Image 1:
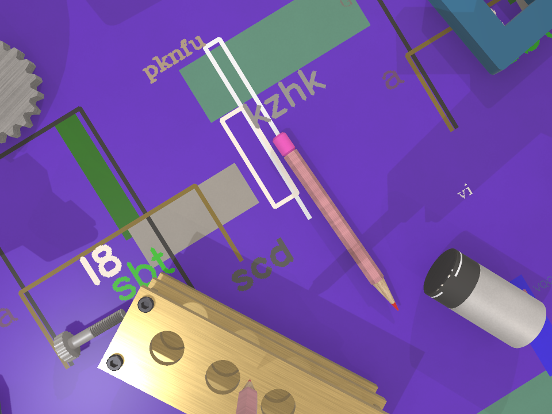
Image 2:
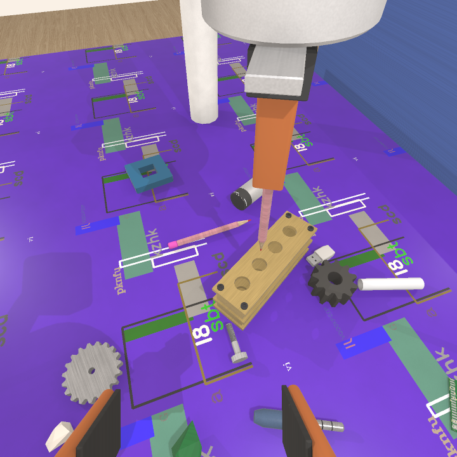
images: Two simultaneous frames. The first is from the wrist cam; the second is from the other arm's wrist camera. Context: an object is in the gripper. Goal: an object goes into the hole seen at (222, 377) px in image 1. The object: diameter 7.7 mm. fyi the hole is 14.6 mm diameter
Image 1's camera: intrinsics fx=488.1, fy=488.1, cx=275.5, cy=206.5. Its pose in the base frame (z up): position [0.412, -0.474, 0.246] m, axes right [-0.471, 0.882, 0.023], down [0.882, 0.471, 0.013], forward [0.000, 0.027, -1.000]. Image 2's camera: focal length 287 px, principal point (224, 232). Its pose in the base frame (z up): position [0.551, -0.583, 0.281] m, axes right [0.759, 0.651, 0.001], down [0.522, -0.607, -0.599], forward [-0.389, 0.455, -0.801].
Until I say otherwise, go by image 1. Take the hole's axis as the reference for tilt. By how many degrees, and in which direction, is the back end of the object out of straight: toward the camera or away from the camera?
2.0°, toward the camera
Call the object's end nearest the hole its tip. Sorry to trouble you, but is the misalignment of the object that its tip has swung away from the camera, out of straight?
Yes
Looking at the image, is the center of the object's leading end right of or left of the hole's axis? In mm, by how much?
11.2 mm right
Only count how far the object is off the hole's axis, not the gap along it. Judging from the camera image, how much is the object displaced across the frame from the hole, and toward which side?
11.2 mm toward the right
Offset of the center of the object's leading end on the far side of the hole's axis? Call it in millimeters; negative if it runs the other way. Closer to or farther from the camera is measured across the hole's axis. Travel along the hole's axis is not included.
-2.8
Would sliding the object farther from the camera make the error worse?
No
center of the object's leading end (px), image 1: (249, 380)
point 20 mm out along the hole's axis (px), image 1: (218, 396)
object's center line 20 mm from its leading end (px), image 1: (248, 398)
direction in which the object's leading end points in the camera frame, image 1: [-0.02, 0.02, 1.00]
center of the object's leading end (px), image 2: (260, 250)
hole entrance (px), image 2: (259, 264)
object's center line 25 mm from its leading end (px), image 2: (262, 235)
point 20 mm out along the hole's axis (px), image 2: (261, 253)
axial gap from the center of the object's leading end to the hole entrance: 6.5 mm
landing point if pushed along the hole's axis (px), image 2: (260, 254)
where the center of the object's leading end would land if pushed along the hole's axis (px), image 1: (250, 374)
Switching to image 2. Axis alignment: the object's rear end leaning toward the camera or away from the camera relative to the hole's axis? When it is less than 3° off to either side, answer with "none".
none
